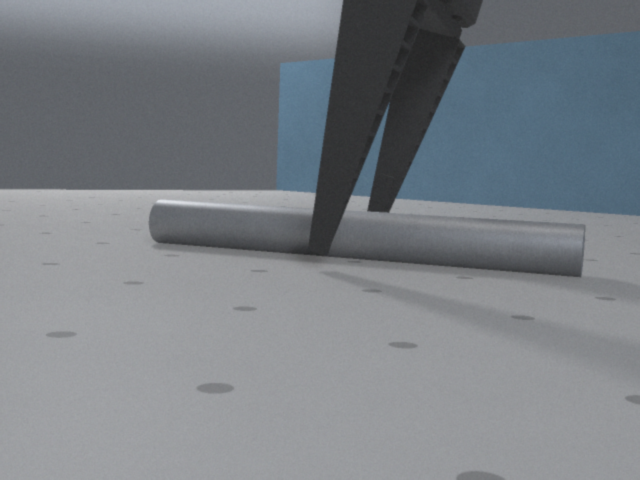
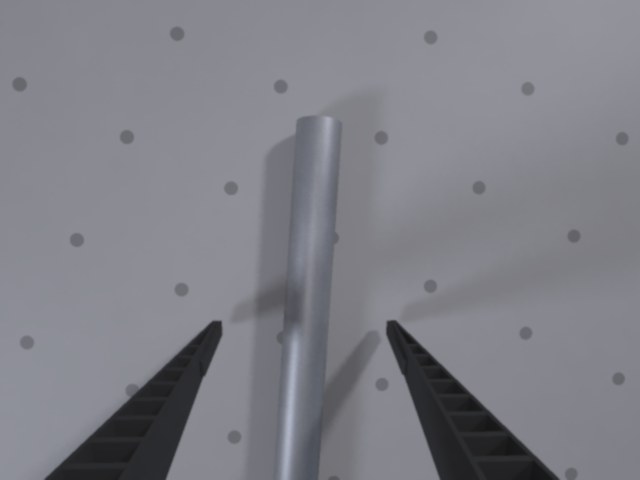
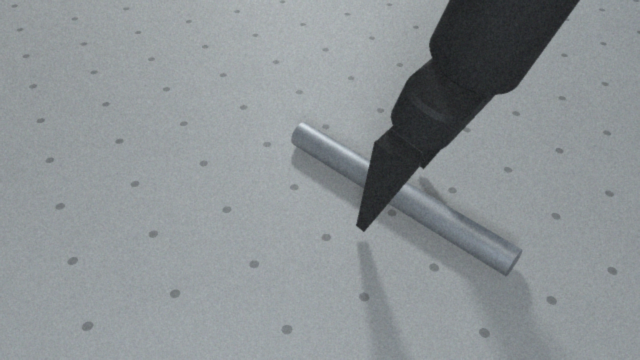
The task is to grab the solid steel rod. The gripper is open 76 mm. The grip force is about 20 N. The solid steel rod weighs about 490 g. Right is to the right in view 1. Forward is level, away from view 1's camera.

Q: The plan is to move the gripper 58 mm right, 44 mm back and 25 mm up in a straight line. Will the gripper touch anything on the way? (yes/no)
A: no
